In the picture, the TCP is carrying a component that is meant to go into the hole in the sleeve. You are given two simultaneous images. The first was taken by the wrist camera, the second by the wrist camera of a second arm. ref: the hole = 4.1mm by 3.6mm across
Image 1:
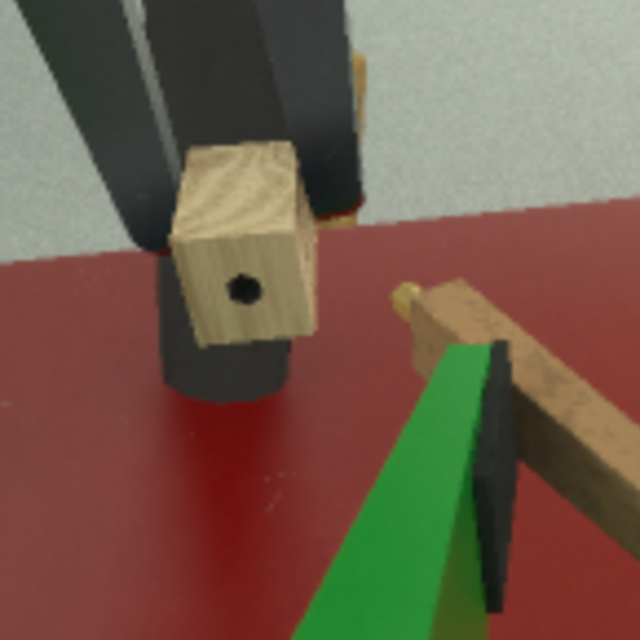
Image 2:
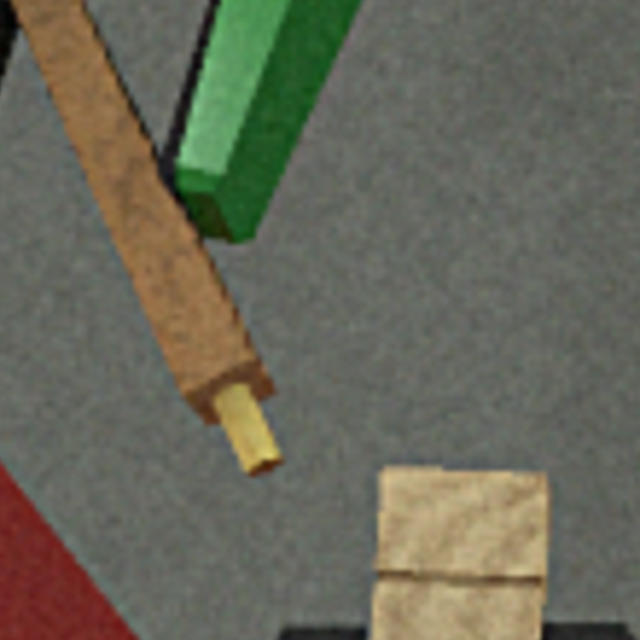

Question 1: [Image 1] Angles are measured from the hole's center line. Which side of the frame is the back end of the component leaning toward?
Right

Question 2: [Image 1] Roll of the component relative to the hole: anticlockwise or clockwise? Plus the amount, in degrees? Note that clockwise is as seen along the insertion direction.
Can't tell exactly from this view: somewhere between 24.0 degrees clockwise and 13.0 degrees anticlockwise. I'd look again from closer, or from another side.

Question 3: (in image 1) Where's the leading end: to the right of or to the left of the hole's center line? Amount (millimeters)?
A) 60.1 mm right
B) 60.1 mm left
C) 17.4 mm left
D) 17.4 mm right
D

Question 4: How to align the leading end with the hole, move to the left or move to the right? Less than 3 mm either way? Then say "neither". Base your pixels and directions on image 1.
left
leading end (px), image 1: (403, 296)
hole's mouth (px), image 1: (244, 289)
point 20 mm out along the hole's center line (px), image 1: (233, 395)
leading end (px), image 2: (265, 467)
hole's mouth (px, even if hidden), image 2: (469, 490)
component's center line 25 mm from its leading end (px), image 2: (151, 224)
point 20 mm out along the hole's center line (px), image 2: (482, 260)
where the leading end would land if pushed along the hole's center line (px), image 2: (263, 486)
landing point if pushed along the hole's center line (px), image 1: (402, 288)
